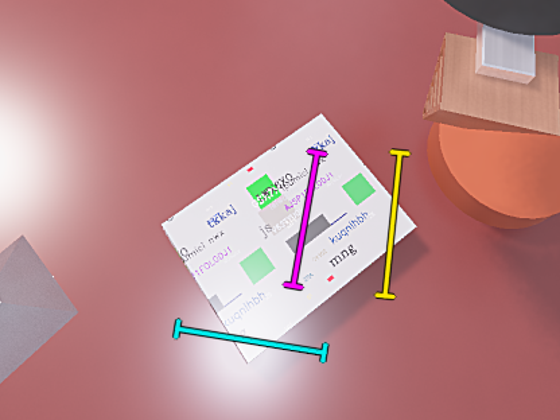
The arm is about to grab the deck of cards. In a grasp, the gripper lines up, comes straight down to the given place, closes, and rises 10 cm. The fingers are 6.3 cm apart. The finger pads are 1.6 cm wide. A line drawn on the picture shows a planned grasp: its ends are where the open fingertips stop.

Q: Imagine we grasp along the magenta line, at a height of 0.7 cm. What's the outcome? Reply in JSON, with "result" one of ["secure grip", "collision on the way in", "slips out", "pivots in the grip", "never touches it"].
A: {"result": "collision on the way in"}
